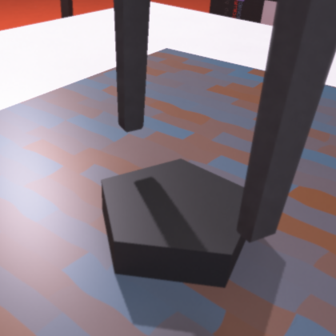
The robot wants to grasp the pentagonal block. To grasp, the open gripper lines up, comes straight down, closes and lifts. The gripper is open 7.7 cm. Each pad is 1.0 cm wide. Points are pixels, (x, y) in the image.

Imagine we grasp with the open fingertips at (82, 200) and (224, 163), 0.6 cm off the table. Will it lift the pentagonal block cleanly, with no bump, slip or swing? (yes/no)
no
